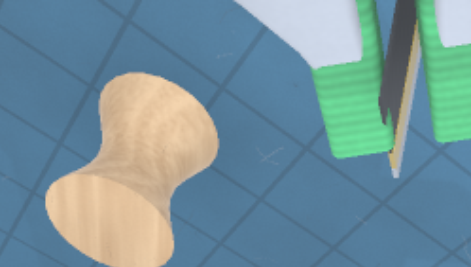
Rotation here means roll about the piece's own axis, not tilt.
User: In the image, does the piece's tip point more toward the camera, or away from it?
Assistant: away

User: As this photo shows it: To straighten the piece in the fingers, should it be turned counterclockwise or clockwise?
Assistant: counterclockwise
